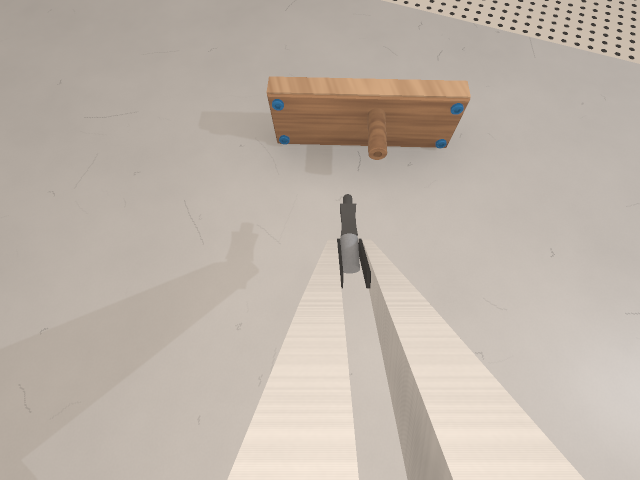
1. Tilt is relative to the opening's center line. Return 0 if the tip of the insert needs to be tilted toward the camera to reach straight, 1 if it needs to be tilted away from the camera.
0
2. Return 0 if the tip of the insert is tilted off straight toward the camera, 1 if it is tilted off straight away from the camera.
1
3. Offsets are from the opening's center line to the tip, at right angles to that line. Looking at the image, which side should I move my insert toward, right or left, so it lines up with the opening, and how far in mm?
Right, 15 mm
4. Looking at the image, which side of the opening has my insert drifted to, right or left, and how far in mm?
Left, 15 mm
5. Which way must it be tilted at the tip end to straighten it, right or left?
right
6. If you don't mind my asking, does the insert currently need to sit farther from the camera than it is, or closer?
farther
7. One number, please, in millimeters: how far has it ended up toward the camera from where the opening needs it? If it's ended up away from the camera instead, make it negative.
+18 mm
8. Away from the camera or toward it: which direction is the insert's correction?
Away from the camera.
